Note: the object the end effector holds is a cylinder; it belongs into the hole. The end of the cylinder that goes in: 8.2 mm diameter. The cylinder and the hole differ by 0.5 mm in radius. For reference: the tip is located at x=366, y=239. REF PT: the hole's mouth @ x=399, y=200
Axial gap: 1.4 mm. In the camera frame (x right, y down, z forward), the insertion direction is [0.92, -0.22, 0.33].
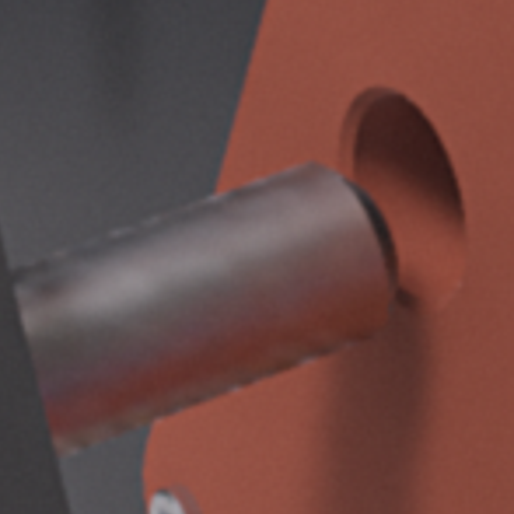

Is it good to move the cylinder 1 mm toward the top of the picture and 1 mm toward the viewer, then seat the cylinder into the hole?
Not yet. Tilt the cylinder's tail end 5° toward the top of the picture and 4° toward the viewer, pivoting on its tip. Then make that move, and push it straight in.
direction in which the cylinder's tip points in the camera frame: [0.91, -0.32, 0.27]
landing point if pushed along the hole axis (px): x=393, y=232
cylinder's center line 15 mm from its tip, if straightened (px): x=60, y=319
